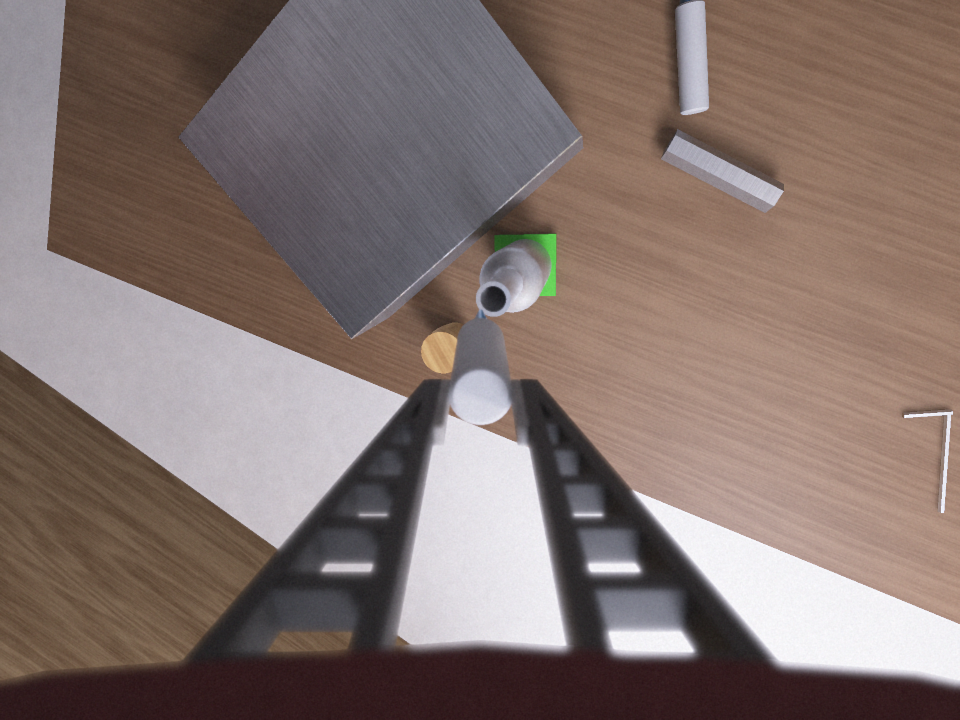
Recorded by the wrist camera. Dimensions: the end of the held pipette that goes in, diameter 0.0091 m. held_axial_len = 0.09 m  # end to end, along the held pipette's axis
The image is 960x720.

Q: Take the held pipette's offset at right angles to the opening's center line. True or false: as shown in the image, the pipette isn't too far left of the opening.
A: False
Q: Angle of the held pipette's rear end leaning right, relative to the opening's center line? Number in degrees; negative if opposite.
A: +10
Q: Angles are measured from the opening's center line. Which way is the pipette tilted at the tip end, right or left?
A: Left
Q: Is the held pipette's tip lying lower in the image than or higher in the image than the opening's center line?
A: lower
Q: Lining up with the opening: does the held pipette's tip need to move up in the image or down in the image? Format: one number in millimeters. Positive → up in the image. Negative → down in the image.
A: +3.2
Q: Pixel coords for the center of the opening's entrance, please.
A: x=493, y=299
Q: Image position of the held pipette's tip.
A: x=480, y=311
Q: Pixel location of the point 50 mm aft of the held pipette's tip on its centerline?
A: x=480, y=347
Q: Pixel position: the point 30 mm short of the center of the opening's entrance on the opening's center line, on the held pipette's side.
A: x=478, y=314
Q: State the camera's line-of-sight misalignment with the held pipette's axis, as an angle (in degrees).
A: 11°
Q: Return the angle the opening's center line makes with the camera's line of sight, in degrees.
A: 13°
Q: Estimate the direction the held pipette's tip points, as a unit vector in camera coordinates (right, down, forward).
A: [0.00, -0.30, 0.95]
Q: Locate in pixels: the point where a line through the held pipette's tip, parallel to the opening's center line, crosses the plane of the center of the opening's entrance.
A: x=485, y=307
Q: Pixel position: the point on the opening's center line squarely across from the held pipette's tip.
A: x=489, y=303
